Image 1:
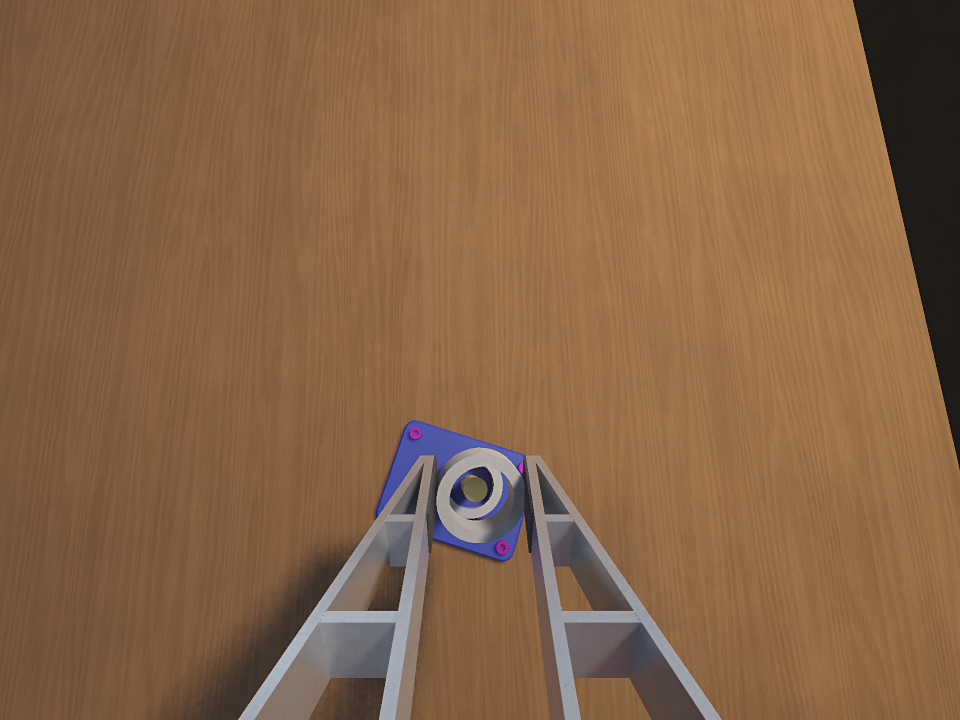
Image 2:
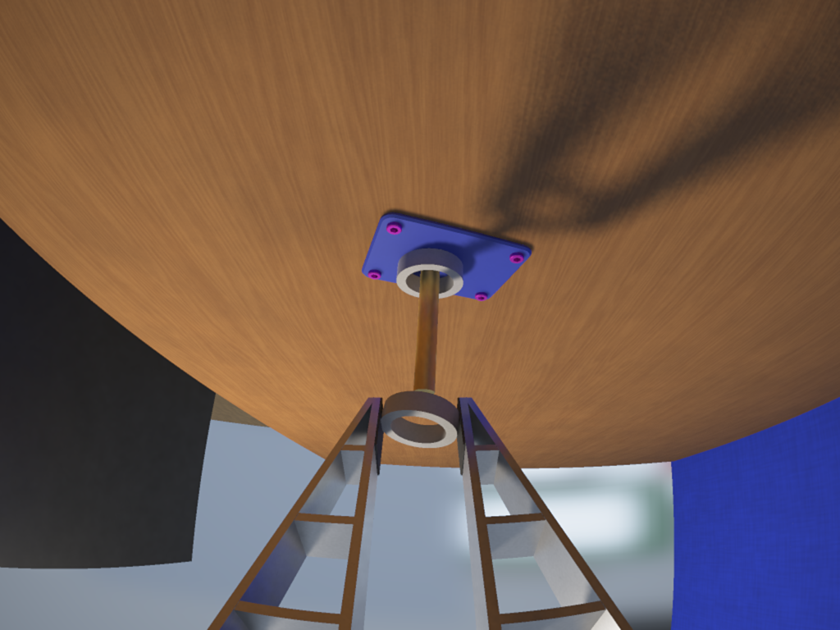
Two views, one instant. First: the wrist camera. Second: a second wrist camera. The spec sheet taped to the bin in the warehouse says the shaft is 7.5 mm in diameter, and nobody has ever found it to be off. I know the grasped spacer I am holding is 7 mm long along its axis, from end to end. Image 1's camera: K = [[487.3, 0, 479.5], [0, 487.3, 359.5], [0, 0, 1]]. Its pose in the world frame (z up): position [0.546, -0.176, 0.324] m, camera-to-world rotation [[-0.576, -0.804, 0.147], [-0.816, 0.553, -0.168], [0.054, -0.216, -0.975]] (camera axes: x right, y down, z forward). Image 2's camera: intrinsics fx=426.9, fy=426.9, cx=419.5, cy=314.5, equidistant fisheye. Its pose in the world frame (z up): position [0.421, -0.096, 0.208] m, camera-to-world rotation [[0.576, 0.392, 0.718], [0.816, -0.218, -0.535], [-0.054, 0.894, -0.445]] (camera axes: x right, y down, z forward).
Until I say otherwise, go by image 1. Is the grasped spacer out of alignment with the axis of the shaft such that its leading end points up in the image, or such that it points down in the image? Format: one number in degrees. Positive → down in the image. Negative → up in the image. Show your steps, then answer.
Leading end at (477, 490)
10 mm back along its center line: (483, 502)
If it were straight, that would be at (479, 491)
The difference has a component of 10.6 px down in the image
At about 3.72 px/mm, that's 10.6 / 3.72 = 2.8 mm
Its rear end leans asin(2.8 / 10) = 16° that way, so its leading end points up in the image
Final answer: -16

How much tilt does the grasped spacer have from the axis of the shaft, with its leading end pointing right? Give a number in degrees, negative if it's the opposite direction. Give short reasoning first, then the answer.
Leading end at (477, 490)
10 mm back along its center line: (483, 502)
If it were straight, that would be at (479, 491)
The difference has a component of 4.0 px right
At about 3.58 px/mm, that's 4.0 / 3.58 = 1.1 mm
Its rear end leans asin(1.1 / 10) = 6° that way, so its leading end points left
Final answer: -6
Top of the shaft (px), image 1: (475, 489)
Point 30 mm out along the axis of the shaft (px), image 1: (480, 494)
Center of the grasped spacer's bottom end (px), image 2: (421, 411)
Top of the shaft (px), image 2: (424, 392)
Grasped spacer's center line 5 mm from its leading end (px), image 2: (419, 424)
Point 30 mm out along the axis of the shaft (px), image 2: (419, 478)
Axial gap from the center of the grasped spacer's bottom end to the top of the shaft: 6.9 mm
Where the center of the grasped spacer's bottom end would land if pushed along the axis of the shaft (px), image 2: (422, 392)
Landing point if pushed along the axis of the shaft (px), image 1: (476, 489)
